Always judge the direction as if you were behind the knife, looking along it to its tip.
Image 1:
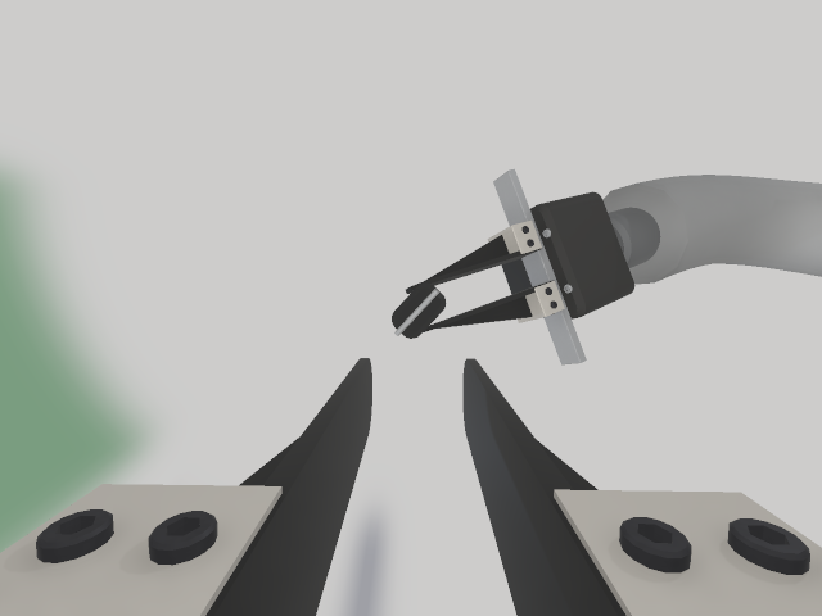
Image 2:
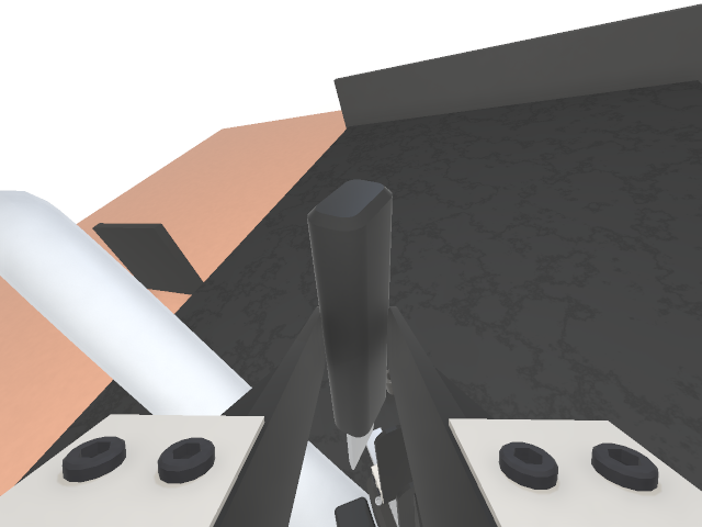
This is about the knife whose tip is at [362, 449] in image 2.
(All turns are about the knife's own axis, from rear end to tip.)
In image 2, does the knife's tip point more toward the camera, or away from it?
Away
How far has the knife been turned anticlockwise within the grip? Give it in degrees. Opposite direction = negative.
-27
